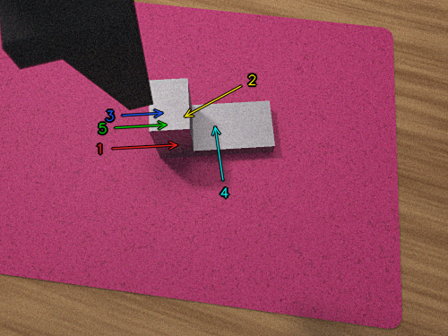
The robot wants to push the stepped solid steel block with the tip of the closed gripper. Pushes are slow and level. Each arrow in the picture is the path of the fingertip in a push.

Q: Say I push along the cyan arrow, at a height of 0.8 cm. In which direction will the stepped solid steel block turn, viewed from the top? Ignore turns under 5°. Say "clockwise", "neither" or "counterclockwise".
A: counterclockwise
